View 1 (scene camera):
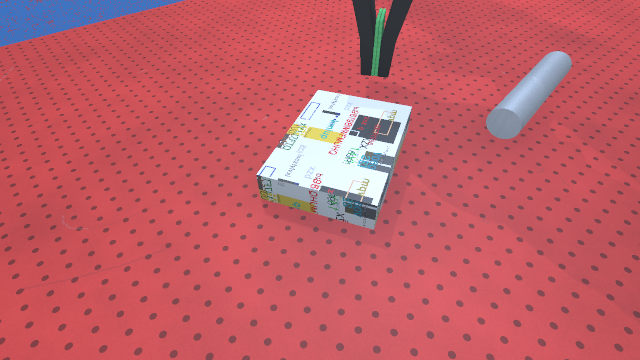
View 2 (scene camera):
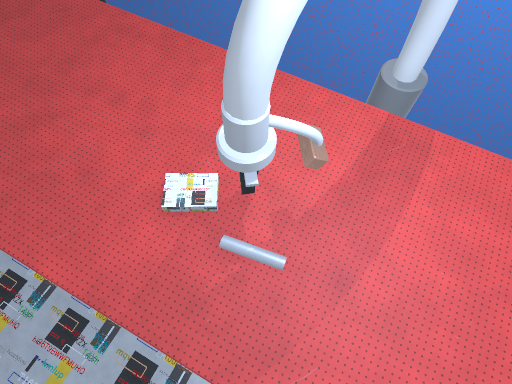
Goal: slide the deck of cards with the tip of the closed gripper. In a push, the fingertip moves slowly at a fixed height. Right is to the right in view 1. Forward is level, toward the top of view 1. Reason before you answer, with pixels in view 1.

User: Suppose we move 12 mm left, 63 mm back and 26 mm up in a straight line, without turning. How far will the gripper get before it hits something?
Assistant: Path of the gripper's tip: (375, 69) to (371, 81)
Height above the table: 12 mm to 38 mm
Nothing is in the way.
Answer: All the way
